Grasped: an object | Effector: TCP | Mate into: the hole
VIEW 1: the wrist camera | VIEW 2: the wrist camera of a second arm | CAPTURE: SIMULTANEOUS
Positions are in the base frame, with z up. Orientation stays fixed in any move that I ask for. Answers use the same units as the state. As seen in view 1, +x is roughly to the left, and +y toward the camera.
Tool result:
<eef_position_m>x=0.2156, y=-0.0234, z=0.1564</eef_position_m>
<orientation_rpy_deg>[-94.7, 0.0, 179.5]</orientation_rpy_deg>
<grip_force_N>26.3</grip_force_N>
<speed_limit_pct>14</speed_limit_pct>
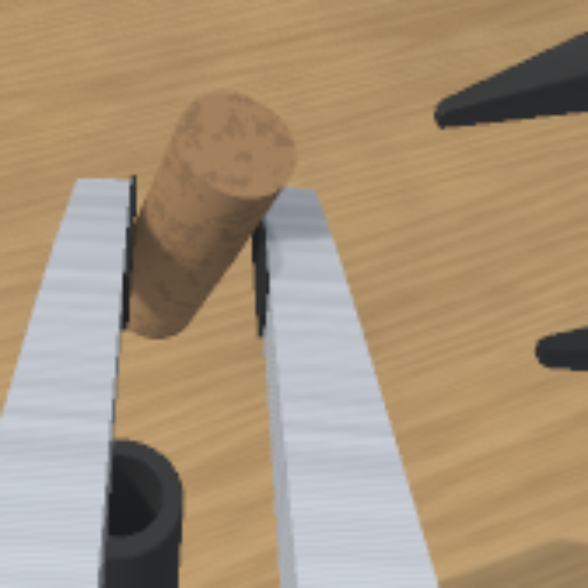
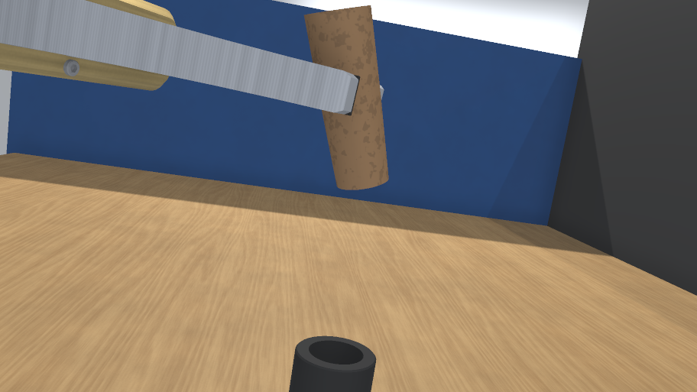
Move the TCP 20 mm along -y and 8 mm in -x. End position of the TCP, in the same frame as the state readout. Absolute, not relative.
x=0.2076, y=-0.0434, z=0.1564

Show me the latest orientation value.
[-94.7, 0.0, 179.5]

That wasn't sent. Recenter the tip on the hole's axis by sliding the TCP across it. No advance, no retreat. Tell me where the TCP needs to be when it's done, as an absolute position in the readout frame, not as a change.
x=0.2197, y=-0.0225, z=0.1564
